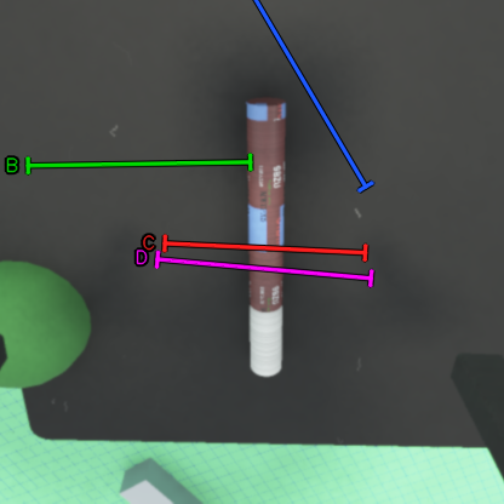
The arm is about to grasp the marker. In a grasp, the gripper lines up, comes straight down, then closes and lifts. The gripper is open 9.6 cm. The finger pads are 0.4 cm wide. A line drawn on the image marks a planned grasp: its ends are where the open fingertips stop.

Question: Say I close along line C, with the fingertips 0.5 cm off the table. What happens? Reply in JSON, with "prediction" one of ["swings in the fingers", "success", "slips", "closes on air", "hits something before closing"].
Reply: {"prediction": "success"}
